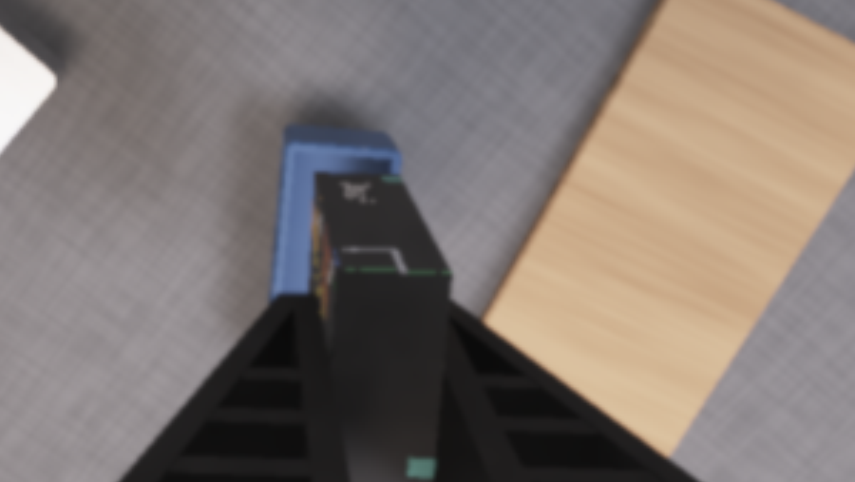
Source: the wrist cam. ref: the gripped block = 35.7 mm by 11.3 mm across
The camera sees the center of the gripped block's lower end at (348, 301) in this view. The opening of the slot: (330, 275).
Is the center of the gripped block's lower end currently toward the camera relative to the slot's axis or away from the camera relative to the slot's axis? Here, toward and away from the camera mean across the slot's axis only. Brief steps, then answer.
Leading end at (348, 301), slot at (330, 275)
Gap along the axis ≈ 34.1 mm
Pushed straight in, it lands at (333, 236)
Its miss has a component of 37.7 px toward the camera
Scale that way ≈ 5.84 px/mm
Offset = 37.7 / 5.84 = 6.5 mm
So: Toward

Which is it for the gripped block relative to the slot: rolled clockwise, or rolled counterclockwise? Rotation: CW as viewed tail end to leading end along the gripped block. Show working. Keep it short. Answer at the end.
Across its leading end, its midline runs from (307, 299) to (389, 302)
Matched to the slot, that would run from (307, 298) to (389, 304)
So it's rolled about 3° counterclockwise
So: Counterclockwise
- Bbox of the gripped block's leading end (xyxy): [300, 171, 399, 422]
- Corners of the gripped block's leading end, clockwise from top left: (314, 171), (399, 174), (380, 422), (300, 419)
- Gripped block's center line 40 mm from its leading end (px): (376, 419)
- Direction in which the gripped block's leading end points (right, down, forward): [0.00, -0.34, 0.94]
